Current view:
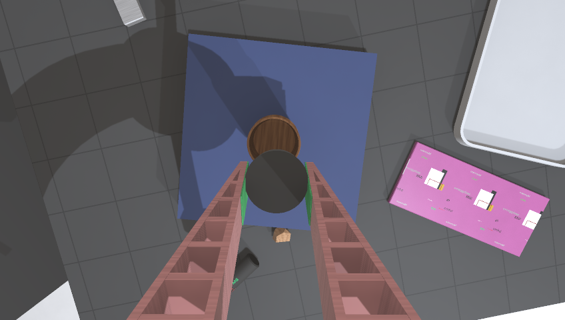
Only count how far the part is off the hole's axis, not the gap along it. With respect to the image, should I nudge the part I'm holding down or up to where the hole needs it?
up

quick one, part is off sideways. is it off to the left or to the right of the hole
to the right

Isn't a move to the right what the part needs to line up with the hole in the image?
No

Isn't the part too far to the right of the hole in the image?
Yes
